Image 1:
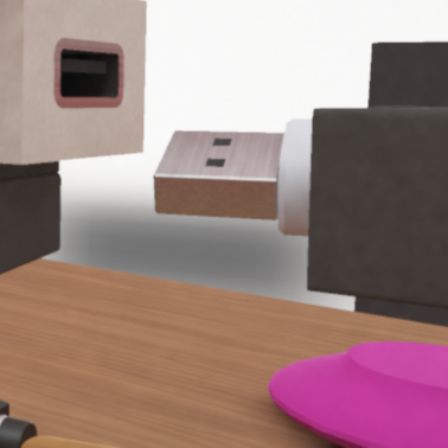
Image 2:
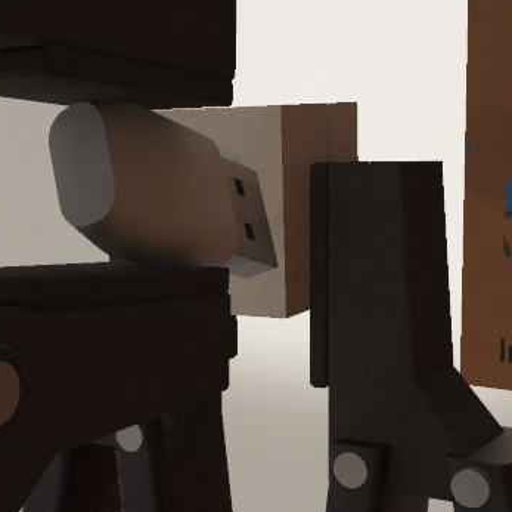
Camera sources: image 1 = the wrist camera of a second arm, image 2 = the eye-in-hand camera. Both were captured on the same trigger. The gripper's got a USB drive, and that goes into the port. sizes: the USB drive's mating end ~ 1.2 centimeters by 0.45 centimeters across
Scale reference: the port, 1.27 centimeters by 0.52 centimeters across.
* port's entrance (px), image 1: [90, 74]
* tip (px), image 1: [164, 169]
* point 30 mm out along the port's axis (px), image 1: [372, 72]
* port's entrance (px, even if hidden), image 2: [217, 212]
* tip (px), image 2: [251, 224]
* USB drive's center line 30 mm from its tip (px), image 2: [99, 170]
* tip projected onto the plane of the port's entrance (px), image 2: [288, 216]
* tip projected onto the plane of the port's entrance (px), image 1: [87, 164]
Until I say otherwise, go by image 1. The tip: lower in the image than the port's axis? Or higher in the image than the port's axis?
lower
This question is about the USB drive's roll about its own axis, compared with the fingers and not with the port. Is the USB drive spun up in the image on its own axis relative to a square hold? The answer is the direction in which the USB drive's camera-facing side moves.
no
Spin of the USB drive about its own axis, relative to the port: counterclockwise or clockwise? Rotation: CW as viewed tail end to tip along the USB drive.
counterclockwise
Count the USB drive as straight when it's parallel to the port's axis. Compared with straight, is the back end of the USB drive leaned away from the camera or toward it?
Away from the camera
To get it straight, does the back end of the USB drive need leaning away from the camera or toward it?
Toward the camera
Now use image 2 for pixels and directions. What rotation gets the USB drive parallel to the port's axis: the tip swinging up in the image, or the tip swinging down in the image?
up
